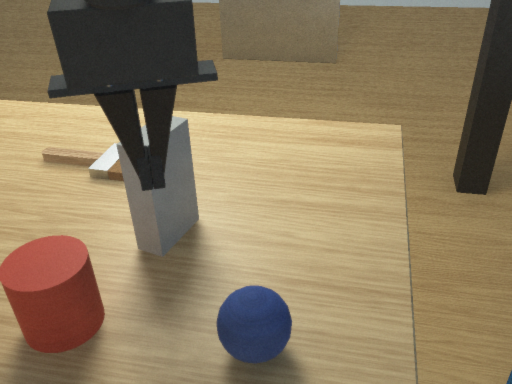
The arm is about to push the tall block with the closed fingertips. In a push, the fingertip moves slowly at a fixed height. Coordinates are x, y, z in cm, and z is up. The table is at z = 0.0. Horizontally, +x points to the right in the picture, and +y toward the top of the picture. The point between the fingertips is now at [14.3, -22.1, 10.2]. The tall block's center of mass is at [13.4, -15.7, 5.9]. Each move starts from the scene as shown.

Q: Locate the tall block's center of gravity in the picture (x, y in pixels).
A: [162, 185]

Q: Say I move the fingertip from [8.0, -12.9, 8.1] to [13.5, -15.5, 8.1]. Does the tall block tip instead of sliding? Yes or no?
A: Yes

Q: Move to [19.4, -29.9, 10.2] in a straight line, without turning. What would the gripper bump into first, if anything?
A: Nothing

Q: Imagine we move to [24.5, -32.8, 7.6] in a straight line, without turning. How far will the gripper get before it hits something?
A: All the way
